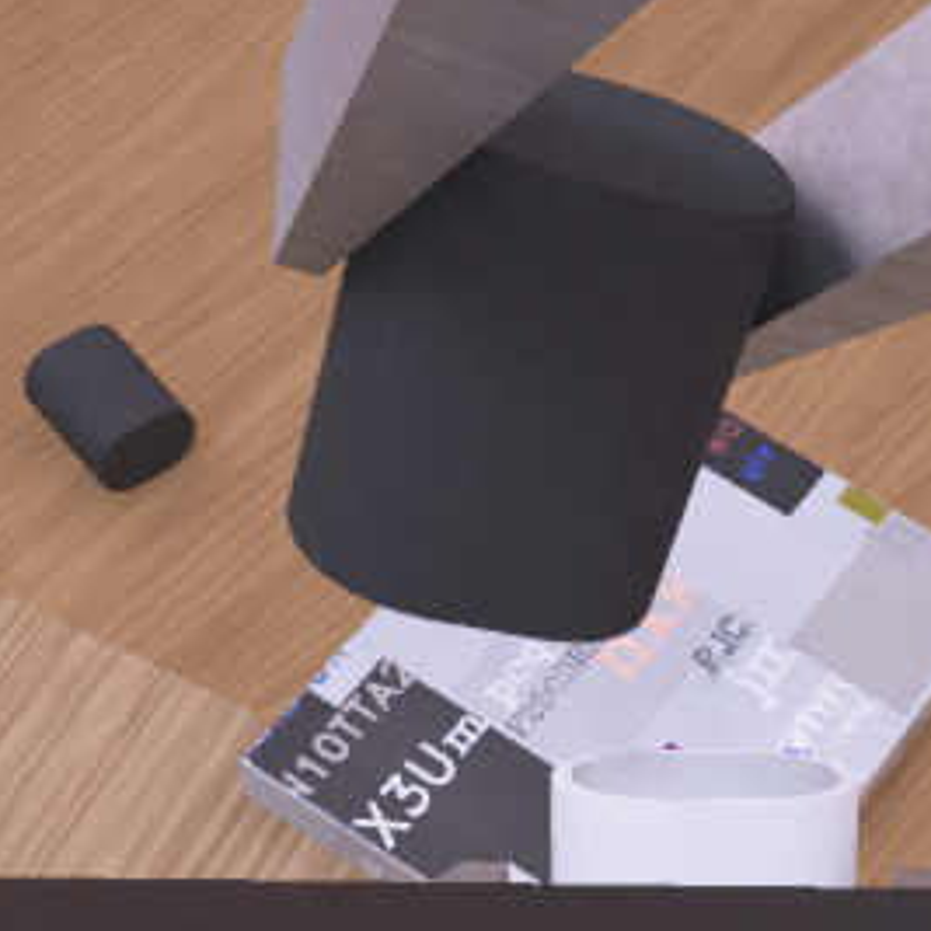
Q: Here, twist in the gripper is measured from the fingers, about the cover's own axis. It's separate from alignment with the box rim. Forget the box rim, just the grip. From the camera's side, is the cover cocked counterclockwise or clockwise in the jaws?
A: clockwise

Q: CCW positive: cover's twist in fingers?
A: -10°

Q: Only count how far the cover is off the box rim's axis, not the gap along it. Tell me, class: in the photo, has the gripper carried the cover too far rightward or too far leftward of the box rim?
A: It has carried it too far leftward.

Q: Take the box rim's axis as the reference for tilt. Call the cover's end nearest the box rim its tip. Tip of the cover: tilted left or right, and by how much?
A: Left by 16°

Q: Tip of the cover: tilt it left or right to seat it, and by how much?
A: Right by 16°

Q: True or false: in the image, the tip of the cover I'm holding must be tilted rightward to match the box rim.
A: True

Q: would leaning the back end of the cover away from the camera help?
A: yes

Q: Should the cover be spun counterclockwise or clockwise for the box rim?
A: Clockwise

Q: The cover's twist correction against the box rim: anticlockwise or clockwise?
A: The twist correction is clockwise.

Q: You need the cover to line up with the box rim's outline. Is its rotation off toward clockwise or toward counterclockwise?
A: It's off toward counterclockwise.
